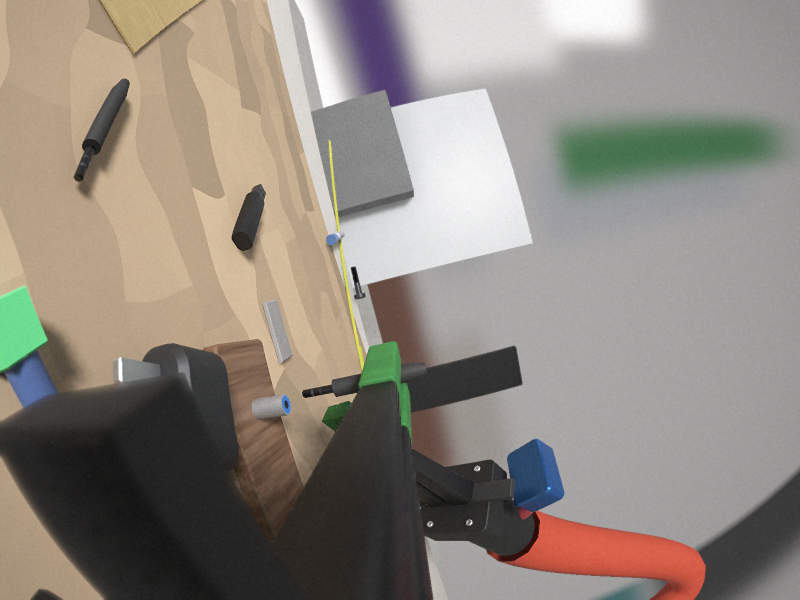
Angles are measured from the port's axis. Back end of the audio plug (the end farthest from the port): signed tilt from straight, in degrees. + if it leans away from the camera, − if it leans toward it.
2°

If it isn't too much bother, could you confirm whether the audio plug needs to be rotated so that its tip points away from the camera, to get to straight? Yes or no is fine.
Yes

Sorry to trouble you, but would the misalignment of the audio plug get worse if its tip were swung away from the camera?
No

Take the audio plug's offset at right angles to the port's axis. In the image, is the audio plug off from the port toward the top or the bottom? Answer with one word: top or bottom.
top

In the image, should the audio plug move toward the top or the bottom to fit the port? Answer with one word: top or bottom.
bottom

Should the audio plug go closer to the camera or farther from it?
Farther
